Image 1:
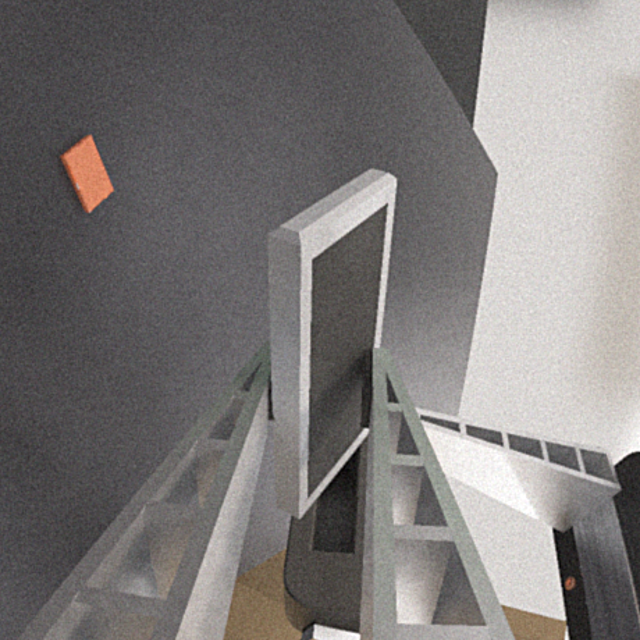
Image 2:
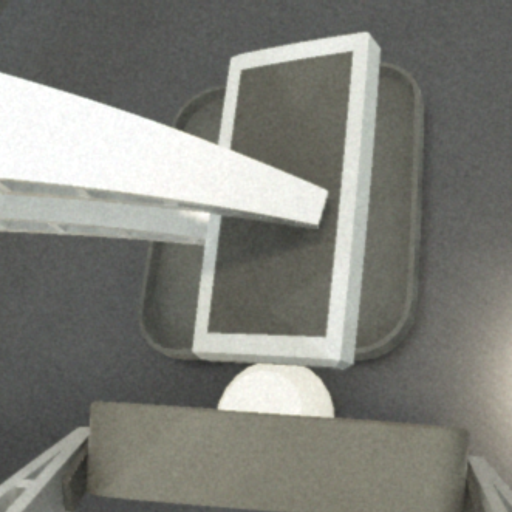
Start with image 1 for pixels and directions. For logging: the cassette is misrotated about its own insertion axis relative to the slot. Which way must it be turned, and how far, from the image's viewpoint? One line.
counterclockwise 27 degrees
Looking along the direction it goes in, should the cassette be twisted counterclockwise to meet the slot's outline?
Yes.
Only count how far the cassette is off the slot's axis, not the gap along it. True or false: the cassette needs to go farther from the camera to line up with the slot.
True
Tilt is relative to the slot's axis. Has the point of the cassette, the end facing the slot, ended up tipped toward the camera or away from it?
Toward the camera
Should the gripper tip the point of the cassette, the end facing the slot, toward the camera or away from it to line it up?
Away from it
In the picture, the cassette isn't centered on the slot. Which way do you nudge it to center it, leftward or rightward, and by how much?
Rightward, 3.0 mm
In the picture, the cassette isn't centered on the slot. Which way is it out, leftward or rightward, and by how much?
Leftward, 3.0 mm
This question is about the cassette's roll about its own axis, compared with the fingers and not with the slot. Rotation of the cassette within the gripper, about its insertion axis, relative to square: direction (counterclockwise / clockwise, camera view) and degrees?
clockwise, 27°
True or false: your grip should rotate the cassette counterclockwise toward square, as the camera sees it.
True
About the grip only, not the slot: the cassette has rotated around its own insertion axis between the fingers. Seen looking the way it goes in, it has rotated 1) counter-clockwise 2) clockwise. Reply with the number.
2
